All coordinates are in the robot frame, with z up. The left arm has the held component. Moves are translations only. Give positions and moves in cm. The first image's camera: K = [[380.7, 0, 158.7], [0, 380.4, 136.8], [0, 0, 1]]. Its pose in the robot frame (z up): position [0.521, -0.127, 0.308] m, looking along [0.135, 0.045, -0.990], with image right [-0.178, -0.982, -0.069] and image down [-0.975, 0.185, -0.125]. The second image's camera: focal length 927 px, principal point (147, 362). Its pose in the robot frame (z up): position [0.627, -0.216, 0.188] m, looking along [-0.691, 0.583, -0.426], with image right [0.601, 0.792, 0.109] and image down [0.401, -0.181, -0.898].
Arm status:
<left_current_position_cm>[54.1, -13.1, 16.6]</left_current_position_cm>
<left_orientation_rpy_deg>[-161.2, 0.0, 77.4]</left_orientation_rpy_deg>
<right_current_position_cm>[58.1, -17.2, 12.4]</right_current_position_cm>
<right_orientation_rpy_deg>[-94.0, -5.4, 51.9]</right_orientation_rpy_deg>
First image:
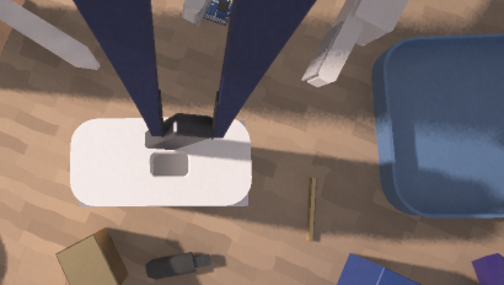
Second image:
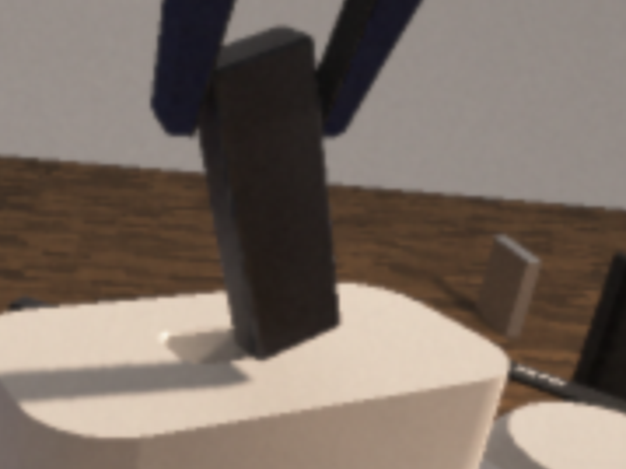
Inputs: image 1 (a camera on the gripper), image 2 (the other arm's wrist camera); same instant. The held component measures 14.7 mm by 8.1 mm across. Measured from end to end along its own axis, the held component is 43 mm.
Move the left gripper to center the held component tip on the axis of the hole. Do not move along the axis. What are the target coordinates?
[53.0, -13.3, 16.6]
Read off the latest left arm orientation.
[-161.2, 0.0, 77.4]
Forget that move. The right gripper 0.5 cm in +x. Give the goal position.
[58.6, -17.2, 12.4]
